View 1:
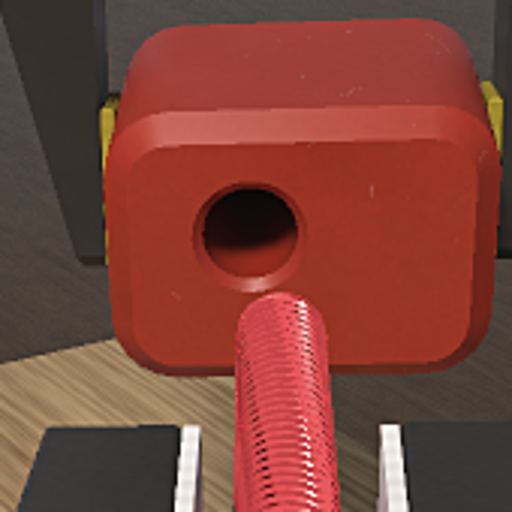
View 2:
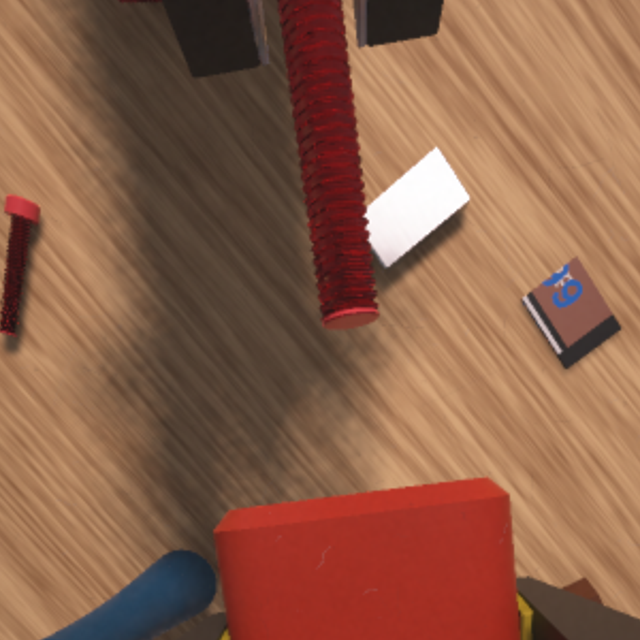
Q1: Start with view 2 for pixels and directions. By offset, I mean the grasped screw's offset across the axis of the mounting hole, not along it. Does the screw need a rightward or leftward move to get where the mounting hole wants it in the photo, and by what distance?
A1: Rightward, 3 mm
